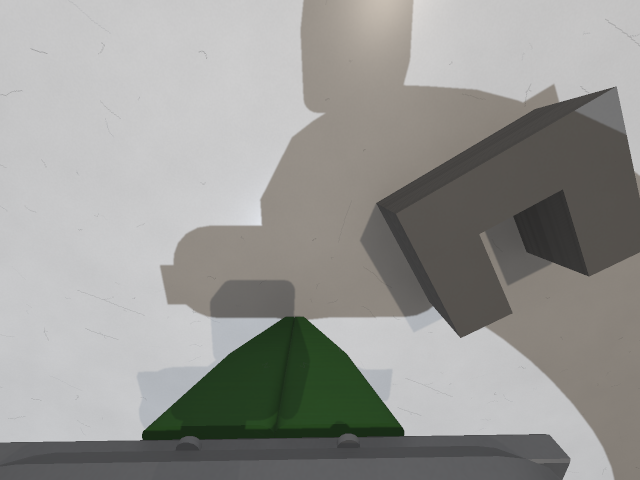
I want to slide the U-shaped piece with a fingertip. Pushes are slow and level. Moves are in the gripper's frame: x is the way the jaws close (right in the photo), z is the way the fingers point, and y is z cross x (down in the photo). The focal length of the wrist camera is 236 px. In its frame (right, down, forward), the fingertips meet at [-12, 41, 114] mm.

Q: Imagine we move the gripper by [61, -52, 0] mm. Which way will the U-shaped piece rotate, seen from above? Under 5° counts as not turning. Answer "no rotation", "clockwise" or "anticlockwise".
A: clockwise

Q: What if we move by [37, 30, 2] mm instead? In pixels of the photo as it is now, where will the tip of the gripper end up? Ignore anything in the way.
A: [367, 371]

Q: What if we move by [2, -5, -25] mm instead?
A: [294, 355]

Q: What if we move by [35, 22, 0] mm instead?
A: [364, 360]
